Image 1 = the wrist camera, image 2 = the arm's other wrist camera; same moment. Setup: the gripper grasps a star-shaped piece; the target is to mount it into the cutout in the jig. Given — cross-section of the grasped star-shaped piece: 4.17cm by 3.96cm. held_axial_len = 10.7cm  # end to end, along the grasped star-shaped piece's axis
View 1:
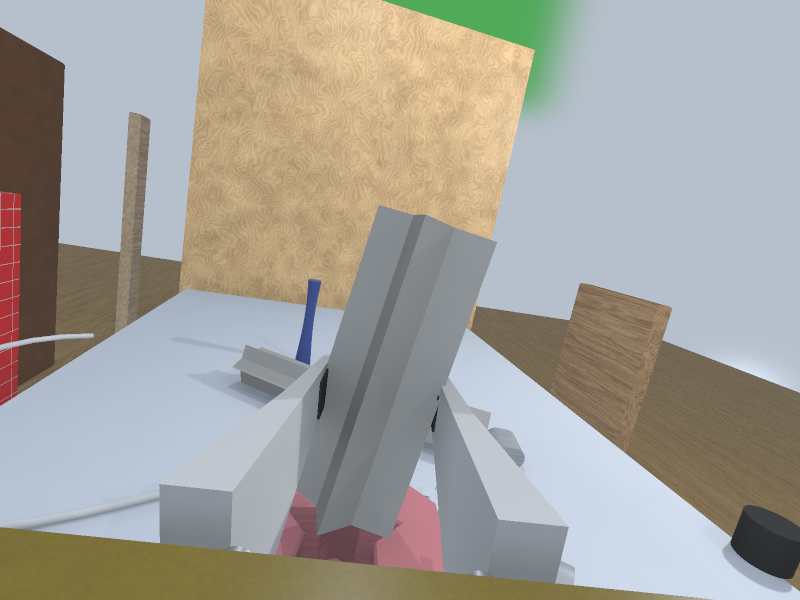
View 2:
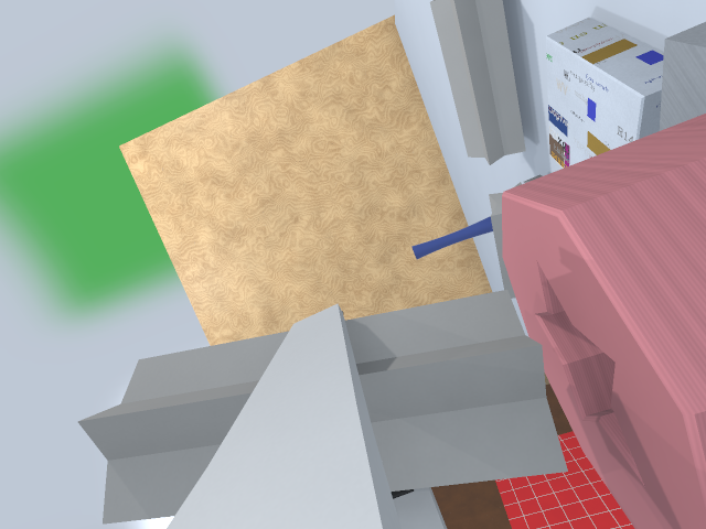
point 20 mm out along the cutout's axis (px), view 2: (492, 390)

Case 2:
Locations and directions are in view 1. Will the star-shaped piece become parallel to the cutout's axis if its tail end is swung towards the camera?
yes
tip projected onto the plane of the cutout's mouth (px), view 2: (575, 364)
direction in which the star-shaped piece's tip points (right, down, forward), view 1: [-0.32, 0.94, 0.11]

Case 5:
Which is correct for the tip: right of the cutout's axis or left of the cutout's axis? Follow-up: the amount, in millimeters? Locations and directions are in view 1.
0.4 mm left
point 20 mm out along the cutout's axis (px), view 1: (349, 480)
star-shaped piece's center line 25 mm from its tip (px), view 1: (365, 441)

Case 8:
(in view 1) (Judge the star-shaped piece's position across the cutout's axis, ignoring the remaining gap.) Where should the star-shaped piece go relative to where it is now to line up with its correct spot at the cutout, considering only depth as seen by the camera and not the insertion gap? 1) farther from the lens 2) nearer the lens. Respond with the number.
2
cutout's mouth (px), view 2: (576, 364)

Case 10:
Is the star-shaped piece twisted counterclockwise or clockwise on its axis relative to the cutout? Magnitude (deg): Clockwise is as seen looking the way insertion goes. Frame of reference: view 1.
17 deg counterclockwise
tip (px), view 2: (531, 378)
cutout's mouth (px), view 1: (341, 527)
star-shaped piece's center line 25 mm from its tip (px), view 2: (426, 393)

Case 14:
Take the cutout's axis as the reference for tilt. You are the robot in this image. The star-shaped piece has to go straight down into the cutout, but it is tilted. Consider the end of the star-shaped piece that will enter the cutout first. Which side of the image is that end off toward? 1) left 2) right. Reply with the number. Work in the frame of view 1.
1

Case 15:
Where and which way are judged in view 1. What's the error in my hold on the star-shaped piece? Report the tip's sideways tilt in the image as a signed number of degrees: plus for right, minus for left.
-8°
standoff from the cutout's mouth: 10.5 mm
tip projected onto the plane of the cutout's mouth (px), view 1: (340, 526)
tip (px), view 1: (344, 501)

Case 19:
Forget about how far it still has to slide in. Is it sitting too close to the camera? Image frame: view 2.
No
